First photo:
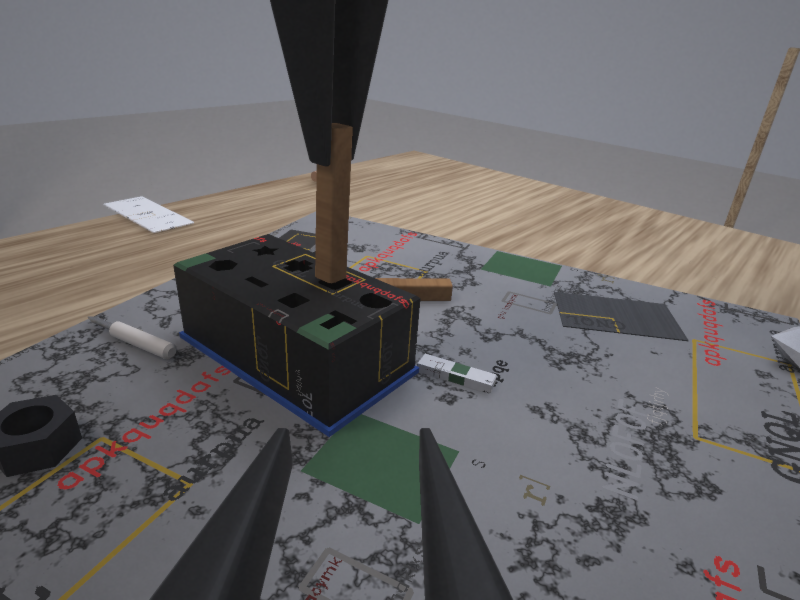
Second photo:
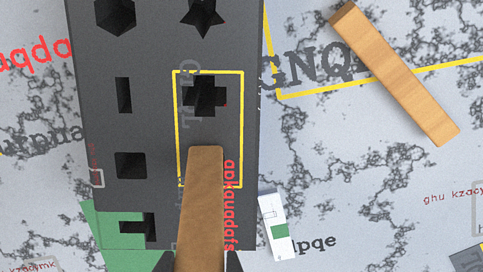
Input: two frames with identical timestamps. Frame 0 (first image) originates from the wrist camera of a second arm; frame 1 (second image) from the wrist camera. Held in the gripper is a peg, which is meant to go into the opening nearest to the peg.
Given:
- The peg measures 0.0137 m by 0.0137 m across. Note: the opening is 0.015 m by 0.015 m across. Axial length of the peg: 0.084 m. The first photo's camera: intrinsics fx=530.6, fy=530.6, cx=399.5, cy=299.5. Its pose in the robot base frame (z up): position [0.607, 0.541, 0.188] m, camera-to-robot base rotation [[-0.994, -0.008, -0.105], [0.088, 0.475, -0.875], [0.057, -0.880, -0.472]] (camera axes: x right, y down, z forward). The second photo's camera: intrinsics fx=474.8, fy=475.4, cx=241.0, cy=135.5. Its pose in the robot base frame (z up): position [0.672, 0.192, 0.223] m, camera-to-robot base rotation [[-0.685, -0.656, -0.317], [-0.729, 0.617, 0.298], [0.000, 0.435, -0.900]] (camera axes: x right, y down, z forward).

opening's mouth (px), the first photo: (335, 282)
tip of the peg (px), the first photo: (330, 277)
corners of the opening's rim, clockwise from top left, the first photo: (316, 282), (335, 274), (353, 282), (335, 290)
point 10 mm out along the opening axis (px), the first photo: (335, 266)
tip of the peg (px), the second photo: (206, 160)
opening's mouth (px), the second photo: (206, 166)
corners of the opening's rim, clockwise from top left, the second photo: (187, 150), (224, 150), (224, 182), (188, 182)
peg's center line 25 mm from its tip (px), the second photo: (204, 194)
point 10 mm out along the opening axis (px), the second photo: (204, 179)
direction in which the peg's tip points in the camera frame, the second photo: [-0.04, -0.44, 0.90]
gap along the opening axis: 1.6 mm
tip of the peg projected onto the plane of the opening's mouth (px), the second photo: (206, 158)
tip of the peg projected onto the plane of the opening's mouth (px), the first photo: (330, 279)

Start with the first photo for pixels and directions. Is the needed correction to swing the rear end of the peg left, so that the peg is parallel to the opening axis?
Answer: yes

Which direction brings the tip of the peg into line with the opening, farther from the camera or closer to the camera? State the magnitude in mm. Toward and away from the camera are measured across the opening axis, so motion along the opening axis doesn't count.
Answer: 2.9 mm closer

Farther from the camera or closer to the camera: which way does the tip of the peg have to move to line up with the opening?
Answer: closer

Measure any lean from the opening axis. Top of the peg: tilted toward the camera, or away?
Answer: Away

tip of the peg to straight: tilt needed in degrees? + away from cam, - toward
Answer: +2°

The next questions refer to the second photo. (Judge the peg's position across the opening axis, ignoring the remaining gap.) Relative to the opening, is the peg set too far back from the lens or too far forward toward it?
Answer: Too far forward toward the lens, 3.8 mm.
